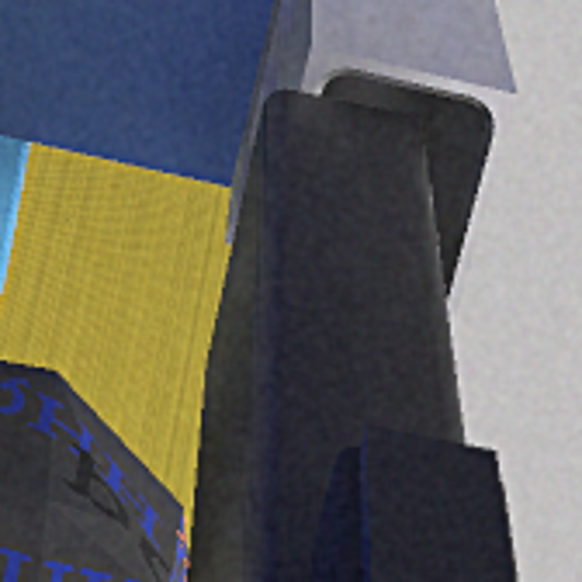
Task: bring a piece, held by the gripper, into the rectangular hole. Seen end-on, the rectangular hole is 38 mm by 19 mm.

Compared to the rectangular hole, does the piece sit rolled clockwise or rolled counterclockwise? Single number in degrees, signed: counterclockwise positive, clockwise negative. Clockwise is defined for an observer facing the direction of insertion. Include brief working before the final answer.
Across its tip, its midline runs from [233, 238] to [390, 271]
Matched to the rectangular hole, that would run from [233, 237] to [390, 272]
So it's rolled about 1° counterclockwise
Answer: 1

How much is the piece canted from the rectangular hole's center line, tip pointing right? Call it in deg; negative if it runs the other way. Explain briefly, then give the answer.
Tip at [312, 254]
50 mm back along its center line: [313, 441]
If it were straight, that would be at [310, 434]
The difference has a component of 3.4 px right
At about 10.28 px/mm, that's 3.4 / 10.28 = 0.3 mm
Its tail end leans asin(0.3 / 50) = 0° that way
Answer: 0

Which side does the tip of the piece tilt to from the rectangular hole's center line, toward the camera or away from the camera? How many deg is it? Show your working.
If it were straight, the piece would be seen about 20° from end-on
It's seen about 21° from end-on
Its tail end leans 21 - 20 = 1° away from the camera, so its tip points toward the camera
Answer: toward, 1°

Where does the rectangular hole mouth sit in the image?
[369, 245]

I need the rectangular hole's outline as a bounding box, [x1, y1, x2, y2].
[252, 71, 491, 409]

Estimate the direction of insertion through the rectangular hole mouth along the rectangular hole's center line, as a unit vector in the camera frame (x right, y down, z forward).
[-0.02, -0.43, 0.90]

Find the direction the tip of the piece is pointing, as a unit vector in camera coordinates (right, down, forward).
[-0.03, -0.45, 0.89]

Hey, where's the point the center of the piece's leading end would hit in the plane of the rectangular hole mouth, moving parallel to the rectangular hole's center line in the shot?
[312, 253]
